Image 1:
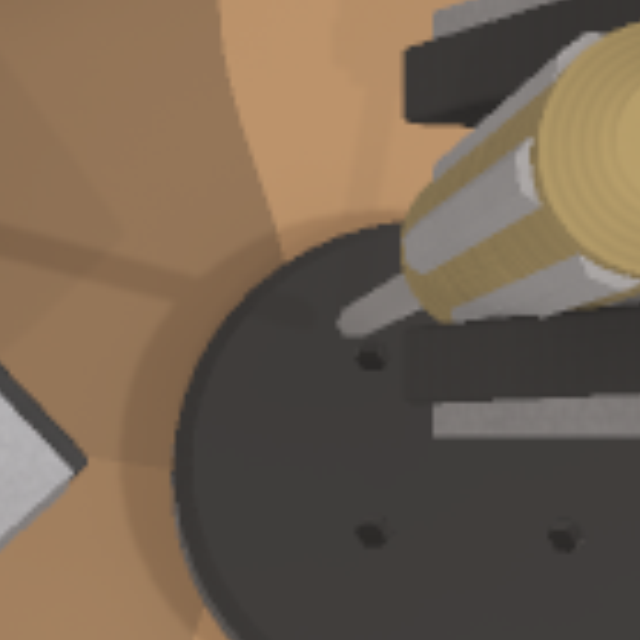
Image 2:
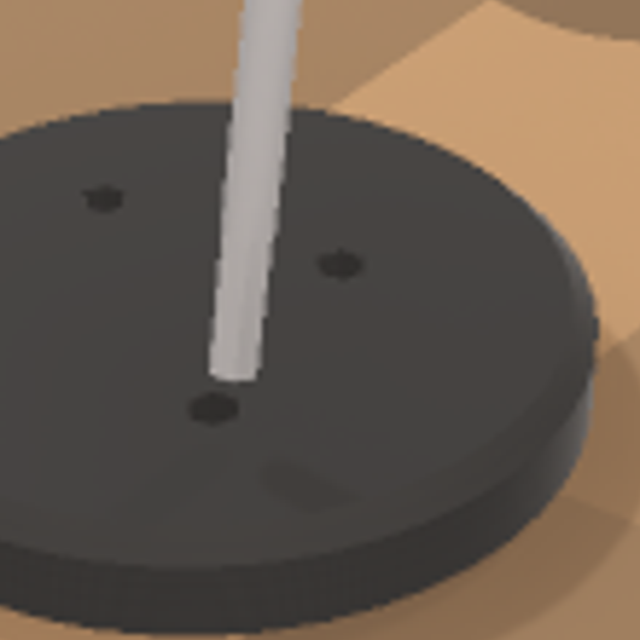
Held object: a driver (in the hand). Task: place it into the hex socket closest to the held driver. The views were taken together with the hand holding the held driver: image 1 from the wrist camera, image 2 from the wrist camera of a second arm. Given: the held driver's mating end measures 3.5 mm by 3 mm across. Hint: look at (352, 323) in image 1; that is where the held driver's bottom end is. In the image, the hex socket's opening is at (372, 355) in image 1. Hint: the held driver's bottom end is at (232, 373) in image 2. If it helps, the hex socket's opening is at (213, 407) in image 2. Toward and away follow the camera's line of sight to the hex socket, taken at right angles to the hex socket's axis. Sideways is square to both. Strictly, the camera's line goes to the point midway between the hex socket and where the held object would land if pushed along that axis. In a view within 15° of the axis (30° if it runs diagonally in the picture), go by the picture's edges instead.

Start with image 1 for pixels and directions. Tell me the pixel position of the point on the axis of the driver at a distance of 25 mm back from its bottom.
(382, 306)
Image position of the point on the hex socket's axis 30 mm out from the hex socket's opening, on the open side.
(412, 267)
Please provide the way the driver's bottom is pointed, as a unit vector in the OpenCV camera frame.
[0.09, 0.00, 1.00]
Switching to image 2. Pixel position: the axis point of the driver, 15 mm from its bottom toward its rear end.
(255, 159)
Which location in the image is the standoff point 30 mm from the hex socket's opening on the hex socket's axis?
(202, 17)
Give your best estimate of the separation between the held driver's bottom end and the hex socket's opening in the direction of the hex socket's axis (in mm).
5.1
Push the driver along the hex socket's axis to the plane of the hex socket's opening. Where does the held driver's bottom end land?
(233, 434)
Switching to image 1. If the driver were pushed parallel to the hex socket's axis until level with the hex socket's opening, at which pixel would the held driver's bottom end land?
(347, 336)
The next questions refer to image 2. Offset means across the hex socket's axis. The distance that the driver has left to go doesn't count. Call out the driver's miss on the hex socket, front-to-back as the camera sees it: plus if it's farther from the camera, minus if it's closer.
-3.1 mm
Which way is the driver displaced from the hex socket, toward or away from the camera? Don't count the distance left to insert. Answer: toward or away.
toward
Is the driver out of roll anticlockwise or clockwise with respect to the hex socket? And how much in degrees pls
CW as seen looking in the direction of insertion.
Can't tell exactly from this view: somewhere between 26° clockwise and 9° anticlockwise. A closer look or another angle would help.
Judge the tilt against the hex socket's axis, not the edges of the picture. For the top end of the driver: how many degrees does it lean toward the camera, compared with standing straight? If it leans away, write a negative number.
-12°
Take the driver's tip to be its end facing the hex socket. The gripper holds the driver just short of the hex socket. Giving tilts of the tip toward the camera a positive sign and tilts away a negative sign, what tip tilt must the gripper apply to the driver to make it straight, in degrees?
-12°
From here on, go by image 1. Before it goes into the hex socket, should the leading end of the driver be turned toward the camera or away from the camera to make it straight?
toward
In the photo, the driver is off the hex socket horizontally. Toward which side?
The left side
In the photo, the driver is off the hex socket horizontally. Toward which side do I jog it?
The right side
